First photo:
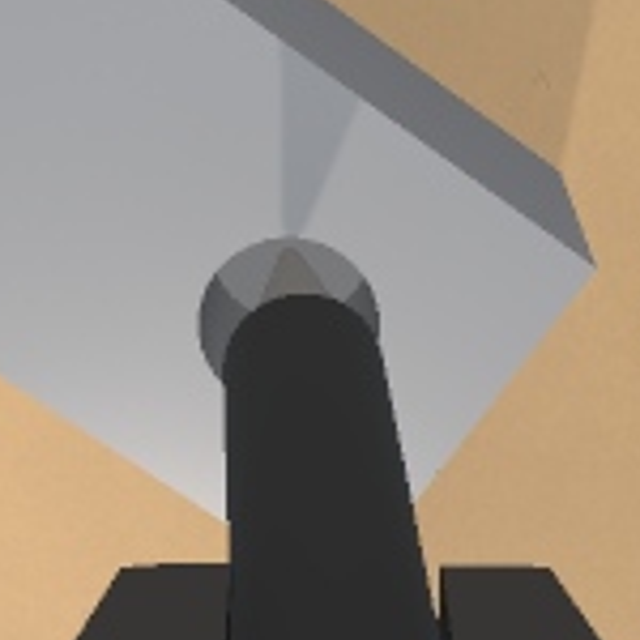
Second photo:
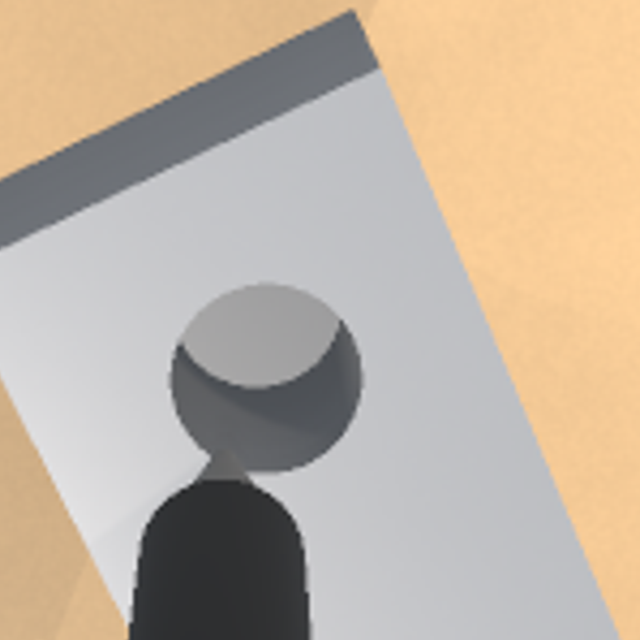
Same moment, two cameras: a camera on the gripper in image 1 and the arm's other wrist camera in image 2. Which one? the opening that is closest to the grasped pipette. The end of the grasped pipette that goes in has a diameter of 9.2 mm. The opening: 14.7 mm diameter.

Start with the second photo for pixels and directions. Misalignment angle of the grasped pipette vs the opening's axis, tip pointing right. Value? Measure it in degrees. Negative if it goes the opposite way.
1

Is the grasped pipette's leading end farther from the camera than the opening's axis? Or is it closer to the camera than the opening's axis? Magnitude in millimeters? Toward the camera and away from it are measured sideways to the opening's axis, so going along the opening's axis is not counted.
farther, 5.2 mm

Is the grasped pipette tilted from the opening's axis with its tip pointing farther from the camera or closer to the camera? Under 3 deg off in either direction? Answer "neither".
neither

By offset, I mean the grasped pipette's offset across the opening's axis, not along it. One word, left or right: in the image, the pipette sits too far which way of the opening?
left

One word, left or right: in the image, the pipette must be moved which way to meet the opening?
right
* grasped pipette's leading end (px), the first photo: [290, 258]
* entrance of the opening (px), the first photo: [289, 326]
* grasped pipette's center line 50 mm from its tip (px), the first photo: [318, 504]
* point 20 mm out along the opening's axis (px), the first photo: [287, 408]
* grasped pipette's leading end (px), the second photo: [224, 460]
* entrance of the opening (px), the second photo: [266, 380]
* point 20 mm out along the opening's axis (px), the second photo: [275, 457]
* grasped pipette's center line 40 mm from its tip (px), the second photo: [220, 626]
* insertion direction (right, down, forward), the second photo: [-0.03, -0.44, 0.90]
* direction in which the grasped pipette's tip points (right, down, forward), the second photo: [-0.01, -0.41, 0.91]
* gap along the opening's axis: 2.7 mm
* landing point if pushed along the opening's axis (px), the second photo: [223, 450]
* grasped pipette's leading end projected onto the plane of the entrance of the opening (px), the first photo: [290, 249]

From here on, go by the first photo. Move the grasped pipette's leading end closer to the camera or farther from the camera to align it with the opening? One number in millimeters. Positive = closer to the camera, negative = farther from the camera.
-6.4

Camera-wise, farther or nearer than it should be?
Nearer
